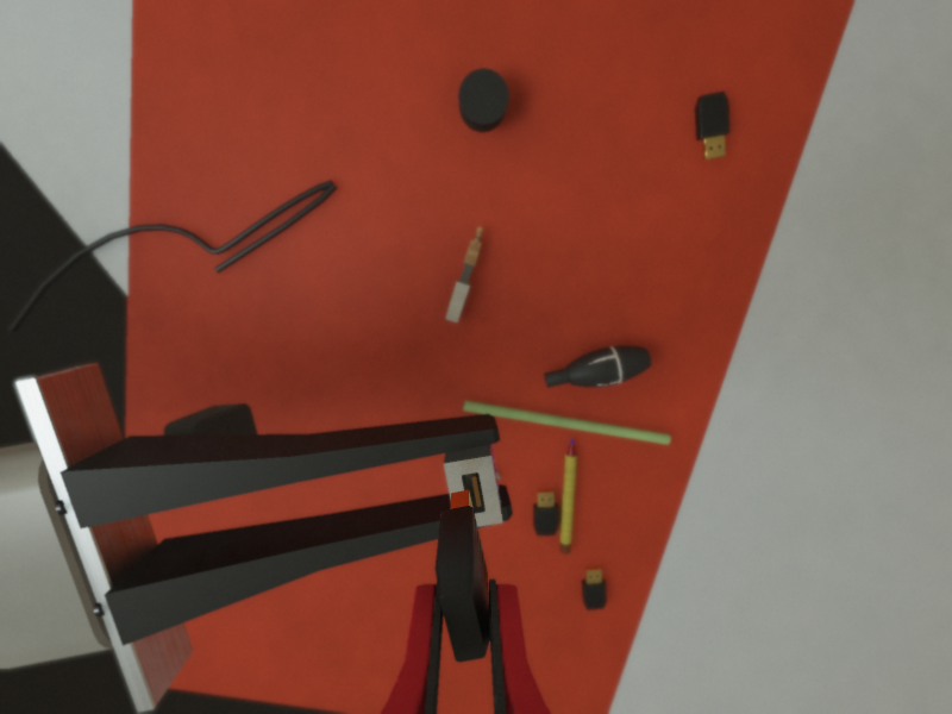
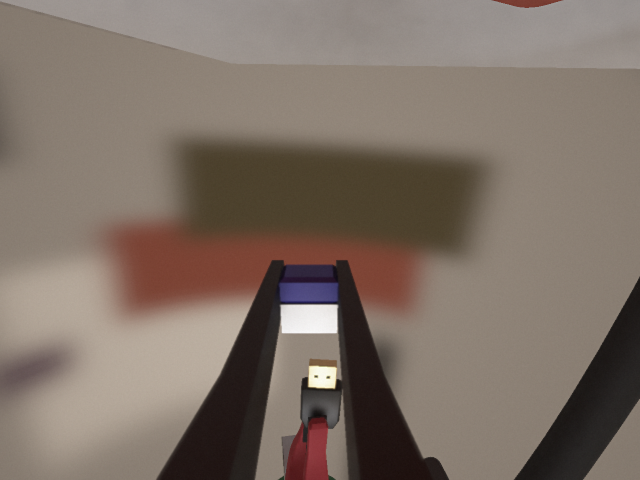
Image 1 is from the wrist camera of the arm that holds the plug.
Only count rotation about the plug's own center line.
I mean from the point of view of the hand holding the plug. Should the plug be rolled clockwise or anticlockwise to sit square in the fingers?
clockwise
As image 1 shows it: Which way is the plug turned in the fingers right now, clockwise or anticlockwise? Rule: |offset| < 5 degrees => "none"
anticlockwise
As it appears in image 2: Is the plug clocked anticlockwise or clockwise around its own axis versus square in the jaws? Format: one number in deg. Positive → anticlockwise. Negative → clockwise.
-12.0
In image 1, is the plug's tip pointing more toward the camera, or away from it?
away
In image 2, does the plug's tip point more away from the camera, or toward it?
toward
